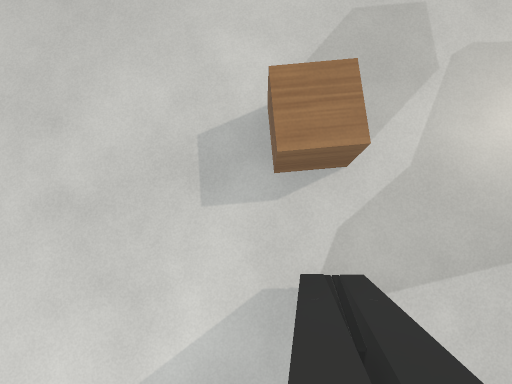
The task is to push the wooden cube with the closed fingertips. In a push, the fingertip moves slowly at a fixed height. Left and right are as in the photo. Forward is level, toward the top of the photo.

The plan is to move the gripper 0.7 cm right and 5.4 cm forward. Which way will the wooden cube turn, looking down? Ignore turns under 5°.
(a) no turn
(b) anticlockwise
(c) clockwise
b

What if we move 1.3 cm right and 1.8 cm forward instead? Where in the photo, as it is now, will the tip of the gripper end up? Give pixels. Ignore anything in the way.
(369, 232)

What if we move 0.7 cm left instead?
(306, 292)

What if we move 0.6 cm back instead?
(330, 313)
